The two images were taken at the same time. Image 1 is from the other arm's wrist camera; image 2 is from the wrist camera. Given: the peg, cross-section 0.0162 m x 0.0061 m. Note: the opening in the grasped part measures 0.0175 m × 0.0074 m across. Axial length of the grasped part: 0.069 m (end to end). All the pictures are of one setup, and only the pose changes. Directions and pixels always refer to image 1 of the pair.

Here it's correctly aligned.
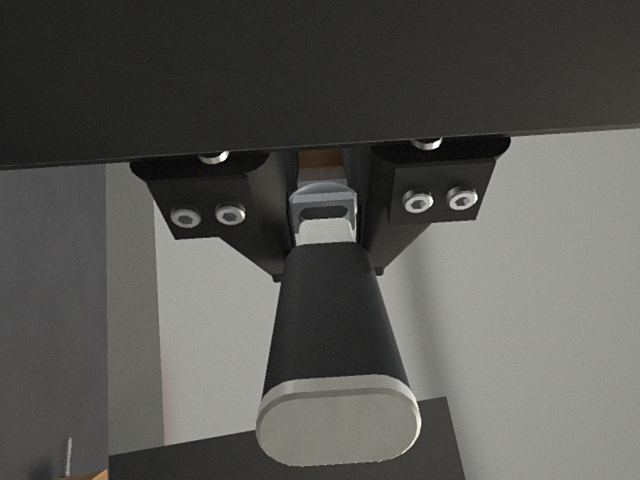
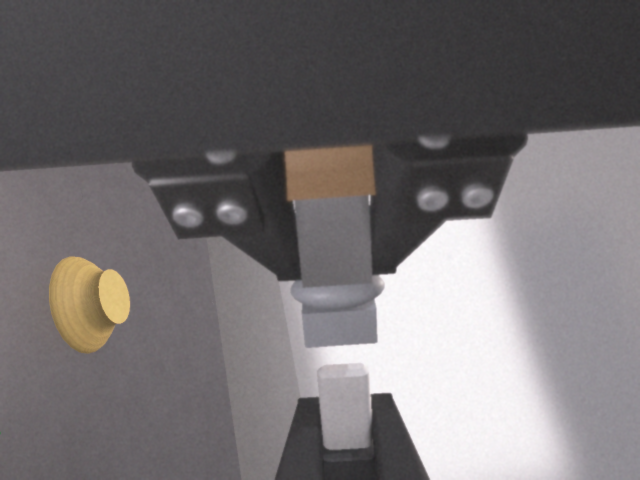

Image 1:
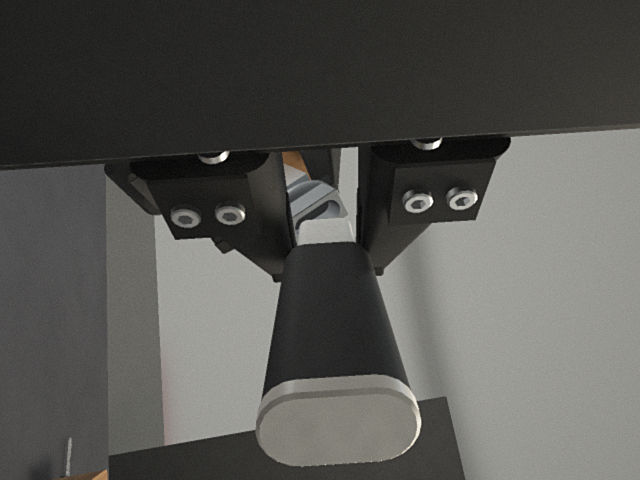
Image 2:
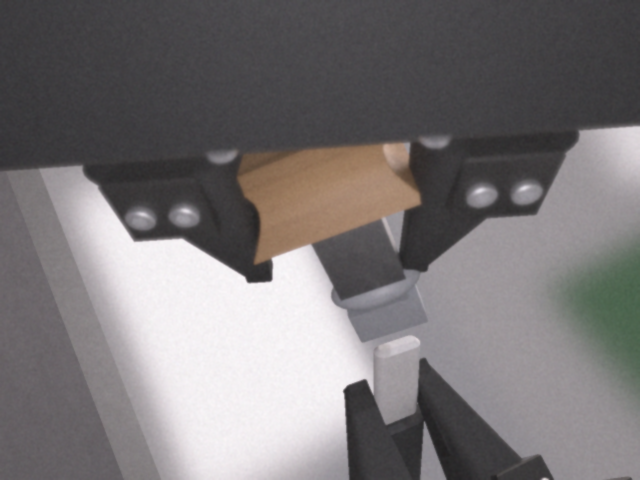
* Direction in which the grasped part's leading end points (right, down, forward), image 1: [0.40, 0.28, -0.87]

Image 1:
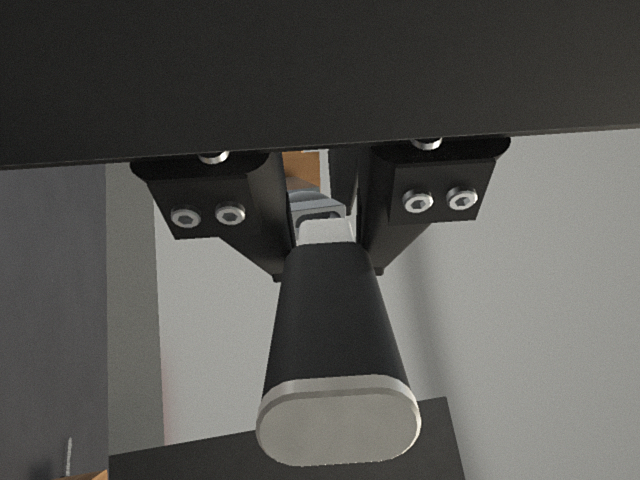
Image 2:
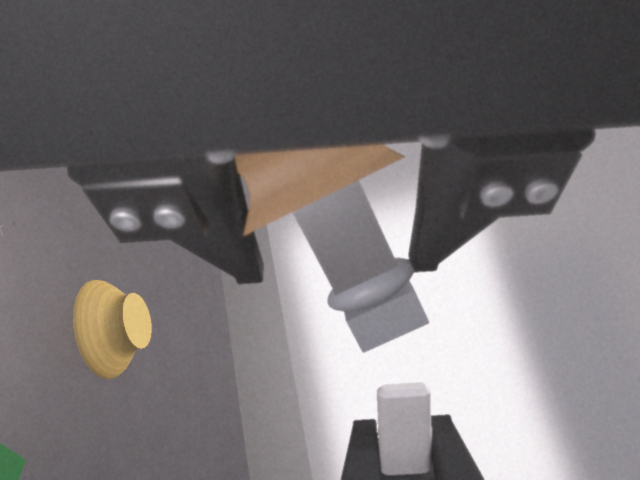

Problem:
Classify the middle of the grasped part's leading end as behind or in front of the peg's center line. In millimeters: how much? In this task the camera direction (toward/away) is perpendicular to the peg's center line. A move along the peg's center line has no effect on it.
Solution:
3.7 mm behind
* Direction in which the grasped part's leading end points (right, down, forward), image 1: [0.39, 0.27, -0.88]

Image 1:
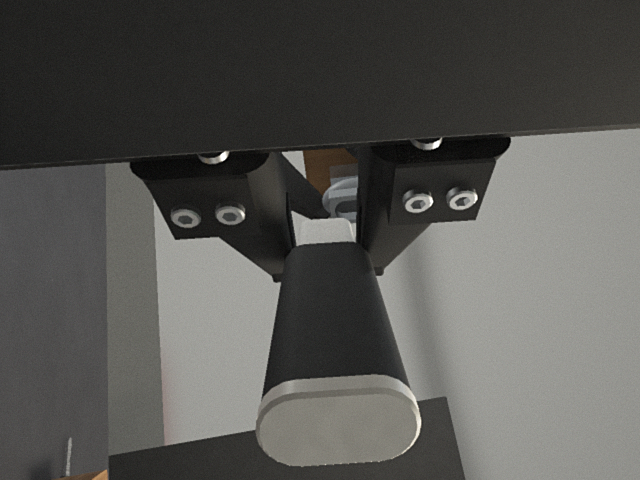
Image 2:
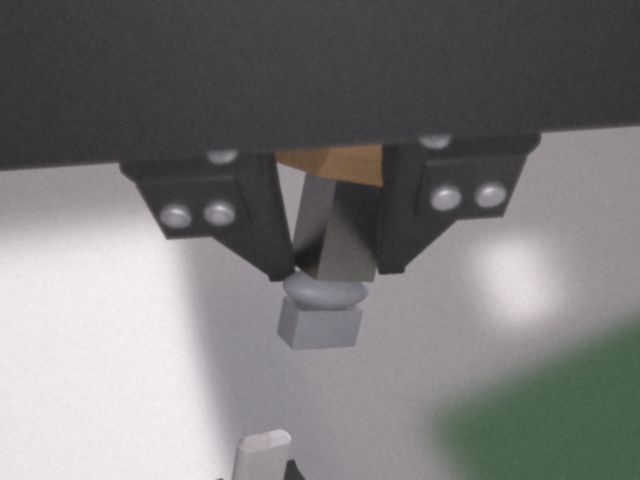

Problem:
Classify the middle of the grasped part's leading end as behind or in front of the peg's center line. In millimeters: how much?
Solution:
4.2 mm behind
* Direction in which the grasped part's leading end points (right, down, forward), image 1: [0.00, 0.32, -0.95]

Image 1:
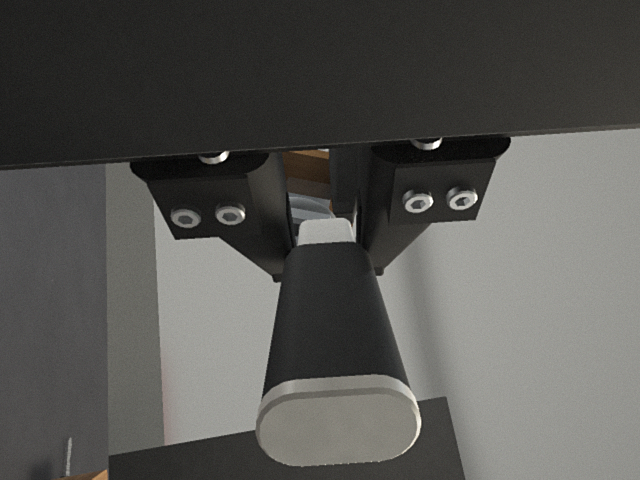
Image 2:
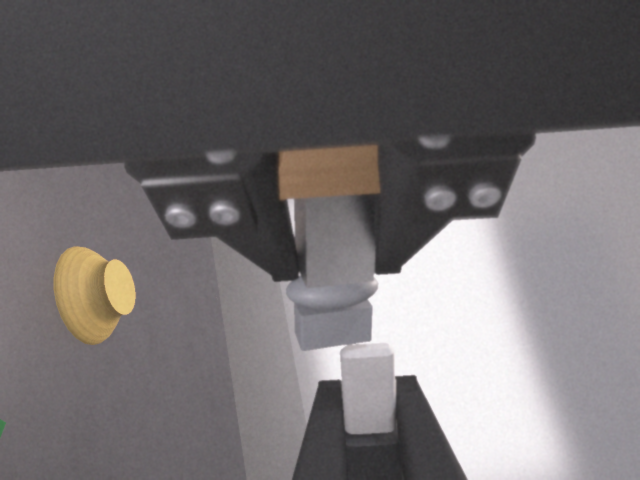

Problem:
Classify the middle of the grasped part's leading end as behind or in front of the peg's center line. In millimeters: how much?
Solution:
3.7 mm behind
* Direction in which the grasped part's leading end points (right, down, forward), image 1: [-0.05, 0.30, -0.95]
